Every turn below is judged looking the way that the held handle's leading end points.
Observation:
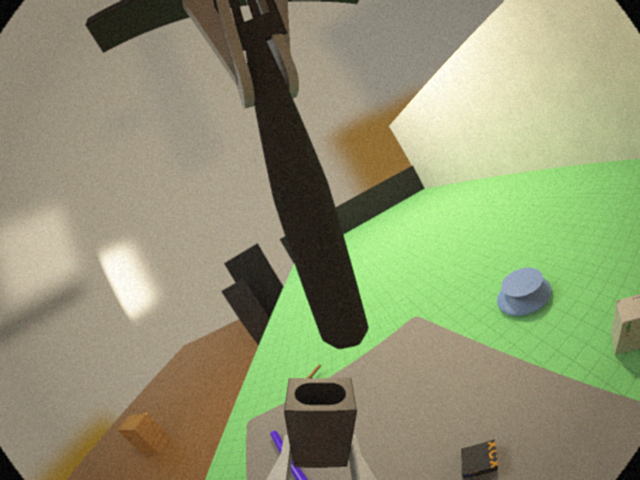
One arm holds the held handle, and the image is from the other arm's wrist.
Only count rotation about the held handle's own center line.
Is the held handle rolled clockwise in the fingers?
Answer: Yes
